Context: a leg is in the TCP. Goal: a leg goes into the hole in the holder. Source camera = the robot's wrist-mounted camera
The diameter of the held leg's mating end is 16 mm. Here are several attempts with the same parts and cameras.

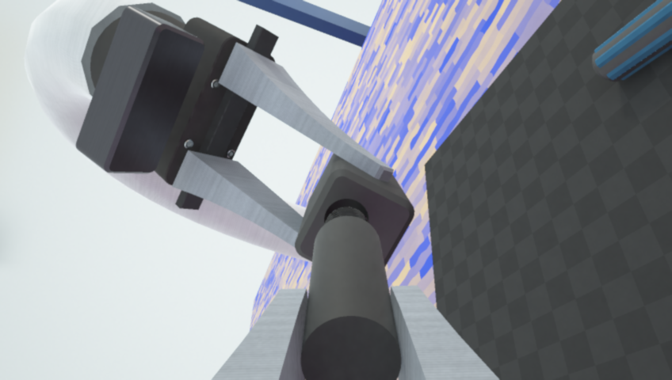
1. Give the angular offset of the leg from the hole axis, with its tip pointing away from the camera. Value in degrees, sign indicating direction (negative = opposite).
0
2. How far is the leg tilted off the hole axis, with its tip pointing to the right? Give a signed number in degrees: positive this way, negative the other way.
0
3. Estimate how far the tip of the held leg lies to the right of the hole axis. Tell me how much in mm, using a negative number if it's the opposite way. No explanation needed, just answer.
0.0

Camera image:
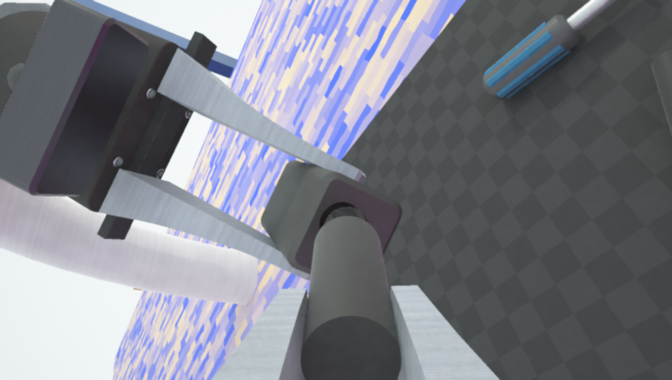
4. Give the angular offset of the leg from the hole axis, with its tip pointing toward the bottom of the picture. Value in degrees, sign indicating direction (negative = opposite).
-4
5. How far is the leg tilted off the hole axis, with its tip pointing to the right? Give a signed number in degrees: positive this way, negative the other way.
+19
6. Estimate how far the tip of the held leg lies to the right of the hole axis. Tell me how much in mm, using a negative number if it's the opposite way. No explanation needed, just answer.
0.0

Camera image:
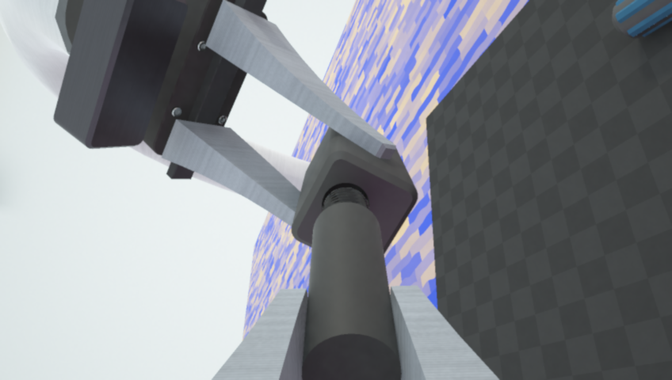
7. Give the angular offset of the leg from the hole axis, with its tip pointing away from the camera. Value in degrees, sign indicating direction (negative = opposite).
0
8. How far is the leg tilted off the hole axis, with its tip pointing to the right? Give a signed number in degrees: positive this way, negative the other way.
0
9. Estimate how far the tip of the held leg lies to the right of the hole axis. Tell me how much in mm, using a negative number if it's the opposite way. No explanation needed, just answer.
+0.1

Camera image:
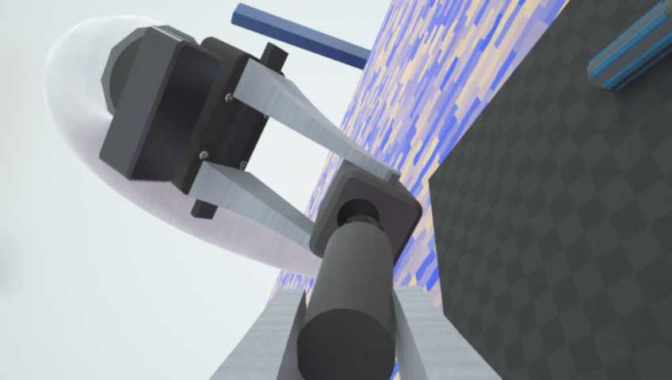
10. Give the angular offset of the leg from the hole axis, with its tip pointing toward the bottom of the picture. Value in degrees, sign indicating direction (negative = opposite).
0
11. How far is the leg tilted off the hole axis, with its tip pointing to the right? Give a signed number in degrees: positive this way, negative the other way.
+4
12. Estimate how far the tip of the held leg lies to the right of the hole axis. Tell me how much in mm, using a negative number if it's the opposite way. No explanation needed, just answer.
+0.6

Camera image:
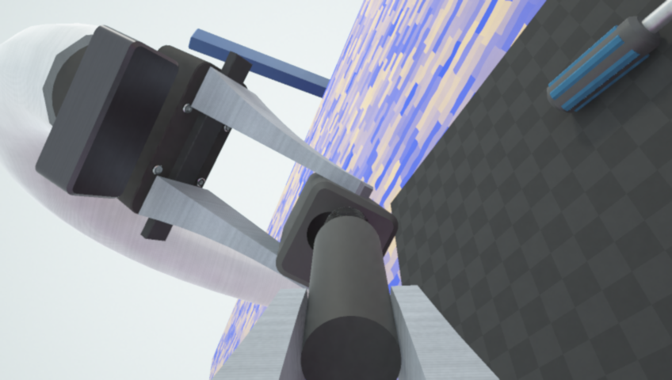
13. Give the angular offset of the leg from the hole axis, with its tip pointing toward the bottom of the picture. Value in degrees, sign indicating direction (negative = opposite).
-7
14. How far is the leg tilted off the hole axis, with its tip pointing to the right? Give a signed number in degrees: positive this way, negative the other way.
+5
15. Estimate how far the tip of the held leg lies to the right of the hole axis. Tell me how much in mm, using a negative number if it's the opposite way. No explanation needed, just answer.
+5.5

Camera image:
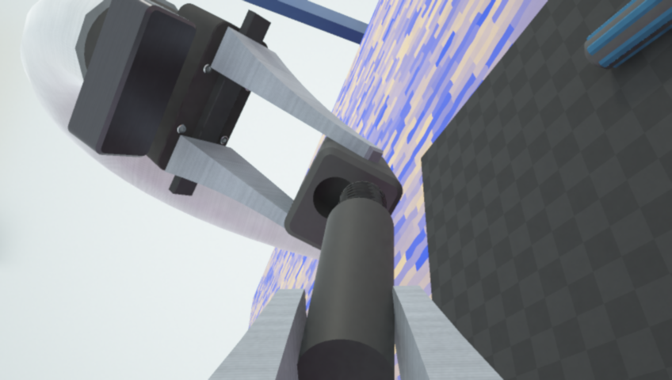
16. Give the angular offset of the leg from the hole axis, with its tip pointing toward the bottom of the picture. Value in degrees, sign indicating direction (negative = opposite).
-10
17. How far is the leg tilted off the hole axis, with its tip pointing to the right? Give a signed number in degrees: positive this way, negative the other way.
+5
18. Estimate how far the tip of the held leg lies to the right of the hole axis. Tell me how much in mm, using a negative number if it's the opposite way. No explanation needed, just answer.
+9.5

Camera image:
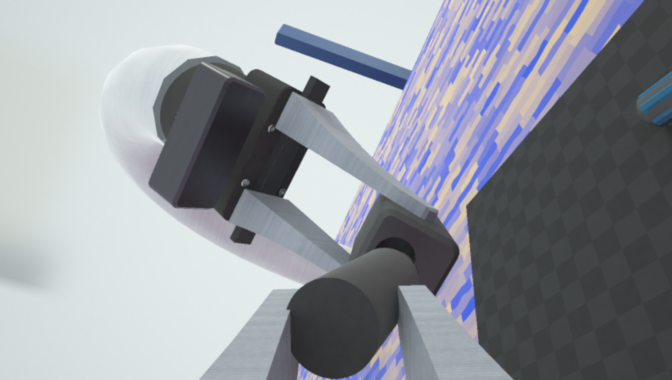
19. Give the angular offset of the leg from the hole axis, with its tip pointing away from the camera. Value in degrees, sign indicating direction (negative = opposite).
+12
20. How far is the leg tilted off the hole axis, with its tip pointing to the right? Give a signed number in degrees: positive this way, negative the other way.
+9
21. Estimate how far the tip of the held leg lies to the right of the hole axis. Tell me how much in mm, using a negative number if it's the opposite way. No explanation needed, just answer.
-0.2

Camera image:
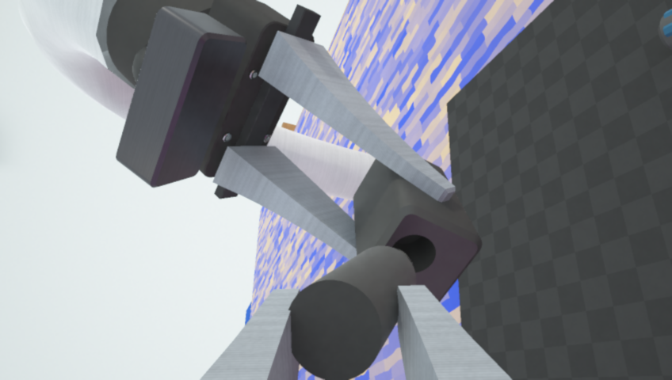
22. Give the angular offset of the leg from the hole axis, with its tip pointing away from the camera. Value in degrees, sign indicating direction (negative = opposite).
+30
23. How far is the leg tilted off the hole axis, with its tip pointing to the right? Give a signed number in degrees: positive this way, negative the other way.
+7
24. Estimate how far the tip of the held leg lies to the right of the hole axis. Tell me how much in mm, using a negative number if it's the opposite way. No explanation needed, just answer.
-8.6
